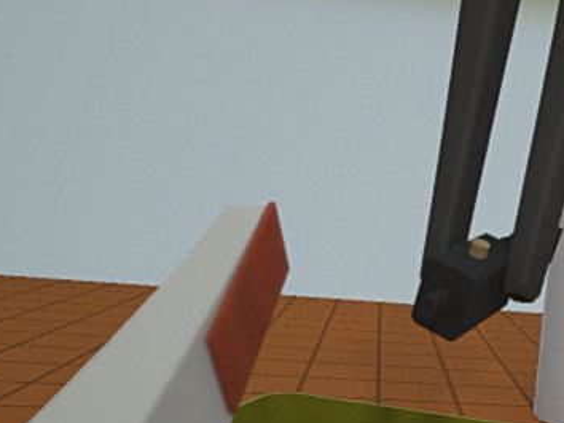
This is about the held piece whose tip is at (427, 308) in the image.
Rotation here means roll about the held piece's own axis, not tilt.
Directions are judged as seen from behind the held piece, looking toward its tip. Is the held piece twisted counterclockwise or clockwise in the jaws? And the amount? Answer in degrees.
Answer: counterclockwise, 23°
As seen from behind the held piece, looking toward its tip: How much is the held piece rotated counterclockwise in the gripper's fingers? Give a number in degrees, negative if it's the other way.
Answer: +23
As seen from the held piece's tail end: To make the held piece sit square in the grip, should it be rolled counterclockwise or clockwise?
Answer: clockwise
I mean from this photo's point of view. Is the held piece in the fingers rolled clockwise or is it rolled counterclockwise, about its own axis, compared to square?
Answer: clockwise
